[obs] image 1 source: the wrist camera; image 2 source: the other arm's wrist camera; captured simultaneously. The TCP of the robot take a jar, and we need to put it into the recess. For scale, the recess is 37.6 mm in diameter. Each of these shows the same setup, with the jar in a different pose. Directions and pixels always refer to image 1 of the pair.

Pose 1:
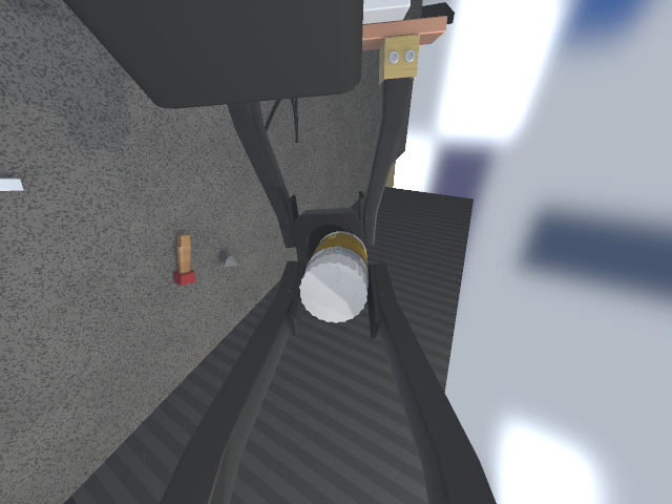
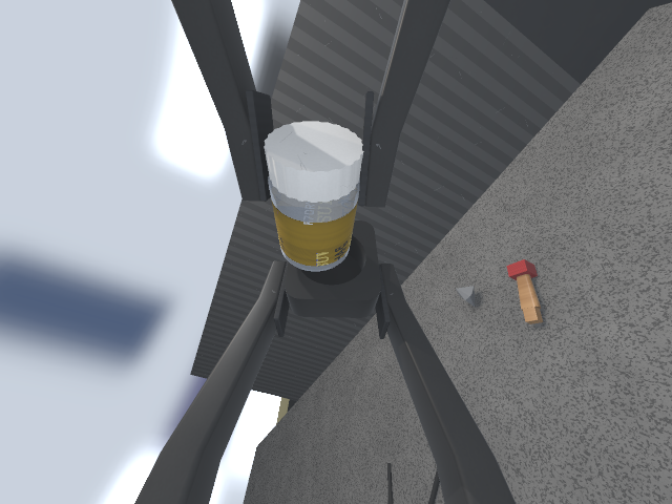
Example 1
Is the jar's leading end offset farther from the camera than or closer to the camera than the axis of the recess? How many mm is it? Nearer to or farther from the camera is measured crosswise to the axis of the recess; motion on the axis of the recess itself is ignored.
0.8 mm farther
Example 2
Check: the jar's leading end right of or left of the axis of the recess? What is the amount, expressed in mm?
9.0 mm right
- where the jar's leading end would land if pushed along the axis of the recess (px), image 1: [341, 252]
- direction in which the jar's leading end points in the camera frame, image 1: [0.10, -0.34, 0.93]

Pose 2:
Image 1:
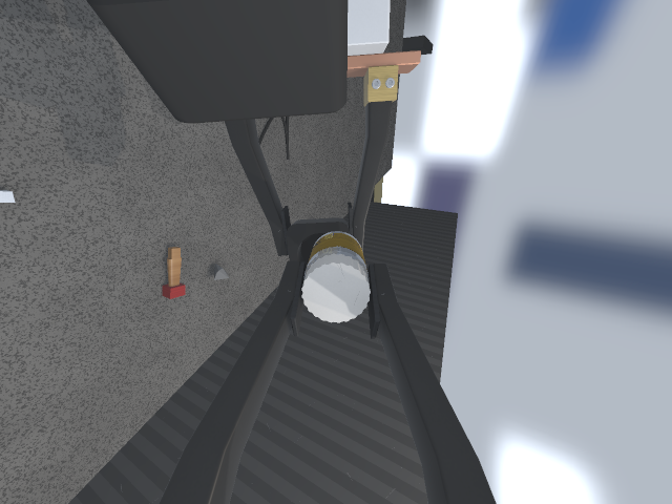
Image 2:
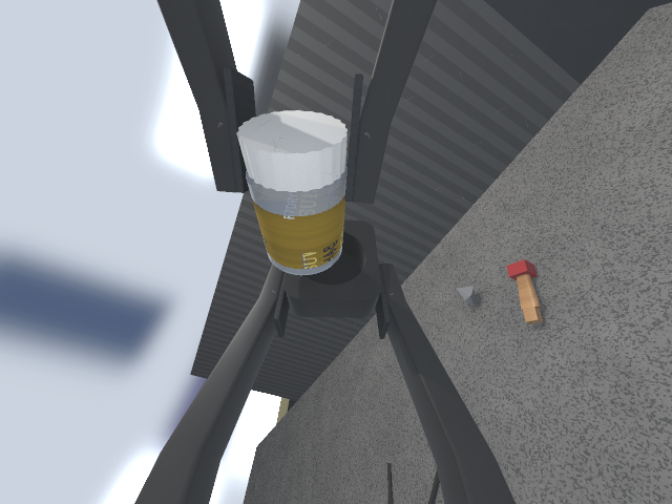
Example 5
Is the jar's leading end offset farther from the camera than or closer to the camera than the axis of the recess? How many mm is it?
7.0 mm closer
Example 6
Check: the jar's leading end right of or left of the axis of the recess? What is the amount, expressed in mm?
11.7 mm right
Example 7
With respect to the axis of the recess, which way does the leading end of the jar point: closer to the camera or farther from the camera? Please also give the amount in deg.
4° closer
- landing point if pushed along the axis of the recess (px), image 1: [337, 250]
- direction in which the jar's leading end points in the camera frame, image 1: [0.02, -0.35, 0.94]

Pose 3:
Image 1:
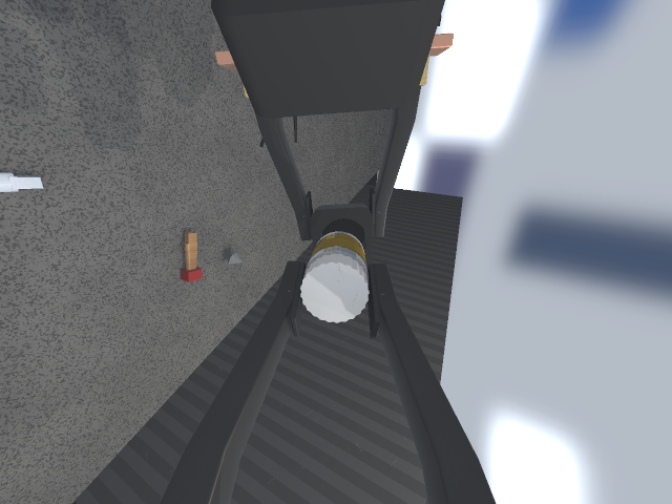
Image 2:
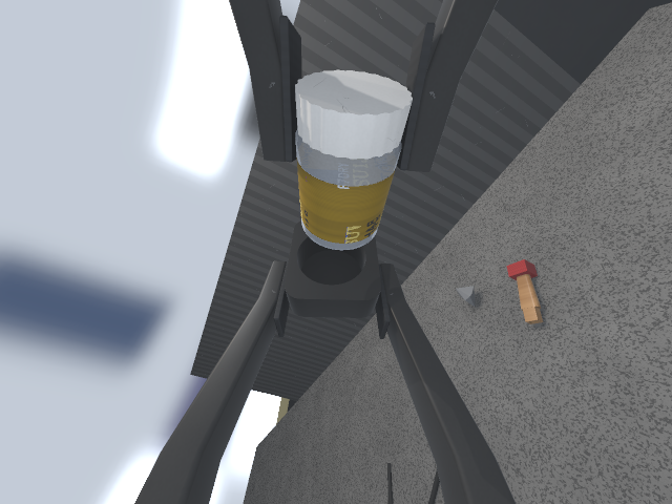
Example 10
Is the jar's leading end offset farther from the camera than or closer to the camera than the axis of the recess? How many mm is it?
3.3 mm farther
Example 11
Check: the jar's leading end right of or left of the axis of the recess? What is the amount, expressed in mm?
3.6 mm left
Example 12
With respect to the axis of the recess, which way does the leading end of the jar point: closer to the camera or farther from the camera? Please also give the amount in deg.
0°
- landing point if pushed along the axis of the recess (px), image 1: [339, 245]
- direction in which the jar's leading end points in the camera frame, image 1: [0.06, -0.34, 0.94]

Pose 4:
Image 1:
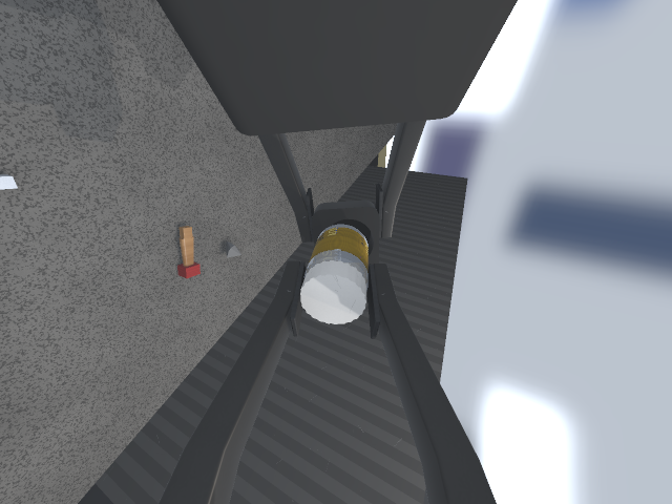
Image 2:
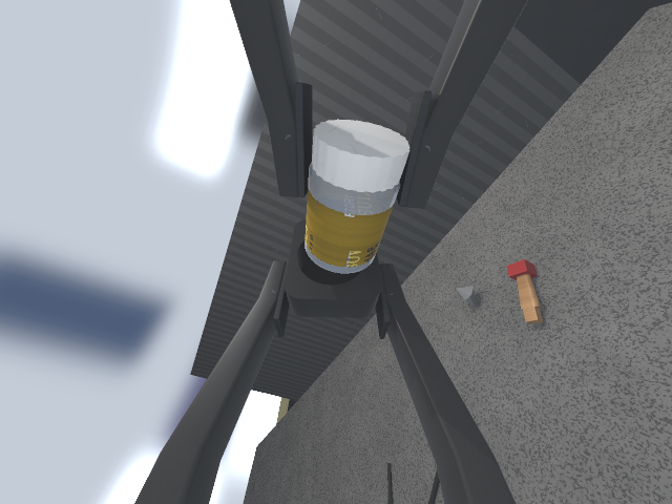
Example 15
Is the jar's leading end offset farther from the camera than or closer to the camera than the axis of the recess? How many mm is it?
1.2 mm closer
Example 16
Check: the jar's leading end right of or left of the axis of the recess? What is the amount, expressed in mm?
4.3 mm left
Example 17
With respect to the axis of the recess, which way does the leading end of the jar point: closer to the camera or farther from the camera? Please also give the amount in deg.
7° closer
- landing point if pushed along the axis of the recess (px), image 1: [342, 242]
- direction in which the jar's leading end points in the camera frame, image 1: [0.12, -0.53, 0.84]
